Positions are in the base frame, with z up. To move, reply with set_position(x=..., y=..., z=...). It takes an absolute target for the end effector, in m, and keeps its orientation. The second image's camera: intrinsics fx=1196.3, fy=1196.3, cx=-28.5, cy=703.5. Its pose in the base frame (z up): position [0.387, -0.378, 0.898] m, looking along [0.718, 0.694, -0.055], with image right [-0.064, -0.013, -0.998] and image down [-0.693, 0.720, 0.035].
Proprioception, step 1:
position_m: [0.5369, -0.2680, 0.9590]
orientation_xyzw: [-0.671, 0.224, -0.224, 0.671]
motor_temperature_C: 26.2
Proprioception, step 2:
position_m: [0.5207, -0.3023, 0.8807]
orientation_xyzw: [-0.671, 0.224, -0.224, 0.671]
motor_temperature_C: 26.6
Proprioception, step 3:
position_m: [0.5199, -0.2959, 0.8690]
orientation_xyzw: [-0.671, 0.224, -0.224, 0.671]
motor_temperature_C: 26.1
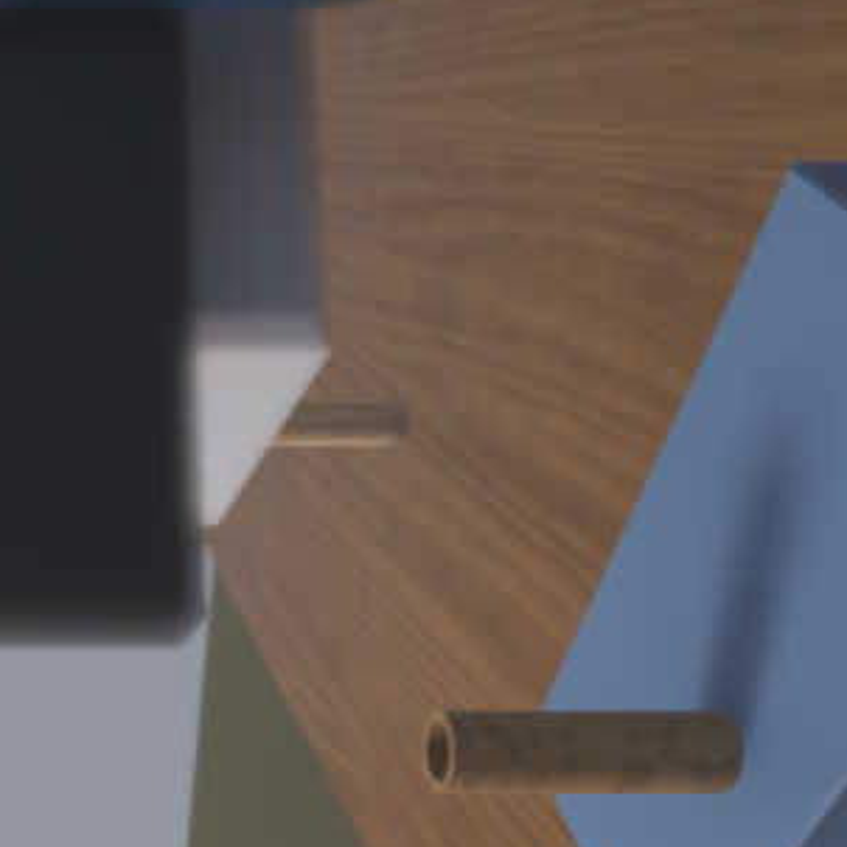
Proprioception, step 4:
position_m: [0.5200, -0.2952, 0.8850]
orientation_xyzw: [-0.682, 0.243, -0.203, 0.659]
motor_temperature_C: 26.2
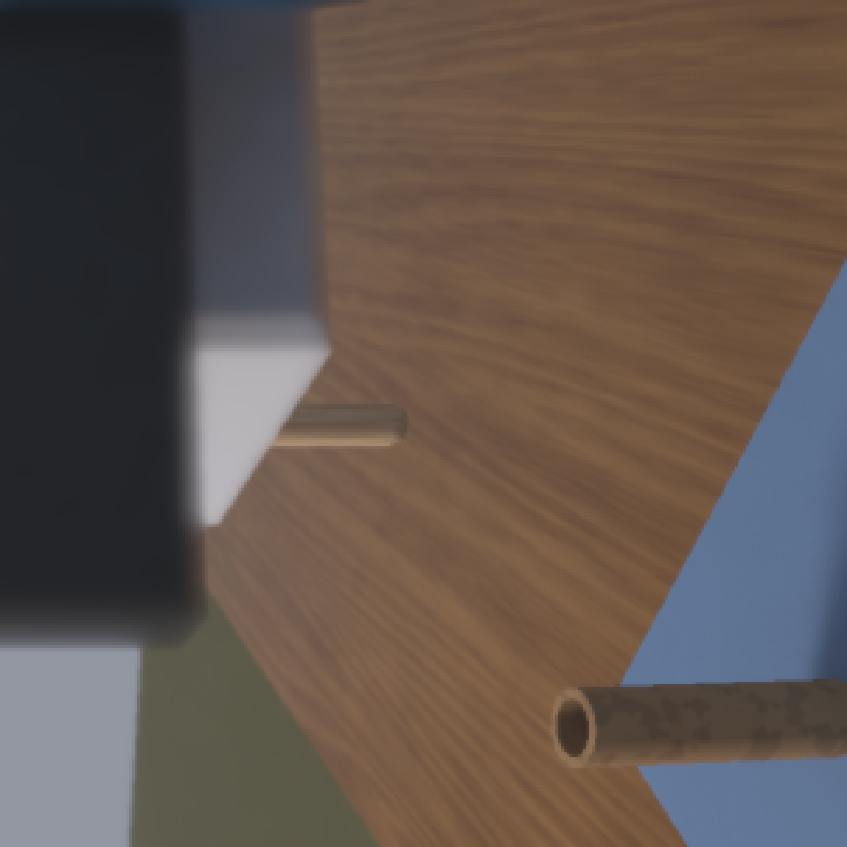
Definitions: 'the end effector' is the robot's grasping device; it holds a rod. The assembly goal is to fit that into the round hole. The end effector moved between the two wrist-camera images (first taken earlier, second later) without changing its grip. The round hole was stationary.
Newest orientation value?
[-0.682, 0.243, -0.203, 0.659]
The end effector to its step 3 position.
set_position(x=0.5199, y=-0.2959, z=0.8690)
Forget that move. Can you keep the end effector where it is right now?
set_position(x=0.5200, y=-0.2952, z=0.8850)
